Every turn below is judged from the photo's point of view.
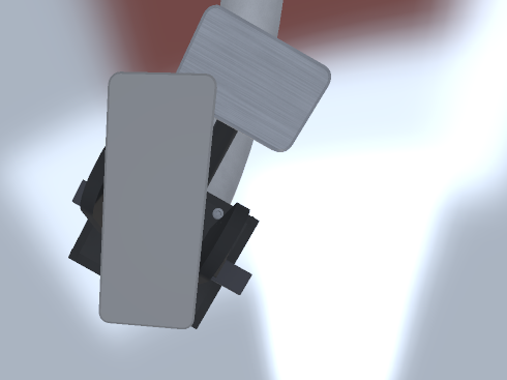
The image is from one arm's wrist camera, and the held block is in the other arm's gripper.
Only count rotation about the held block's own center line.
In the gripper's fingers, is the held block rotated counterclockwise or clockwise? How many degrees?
Counterclockwise, 25 deg

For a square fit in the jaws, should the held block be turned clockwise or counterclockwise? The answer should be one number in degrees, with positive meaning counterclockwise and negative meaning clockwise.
-25
